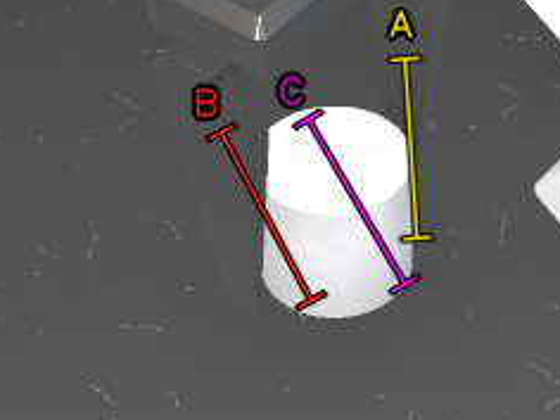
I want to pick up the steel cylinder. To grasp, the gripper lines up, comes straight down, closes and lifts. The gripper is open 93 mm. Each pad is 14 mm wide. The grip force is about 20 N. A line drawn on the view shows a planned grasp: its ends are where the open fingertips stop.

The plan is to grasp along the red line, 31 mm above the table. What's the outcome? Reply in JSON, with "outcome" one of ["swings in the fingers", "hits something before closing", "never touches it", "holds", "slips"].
{"outcome": "slips"}
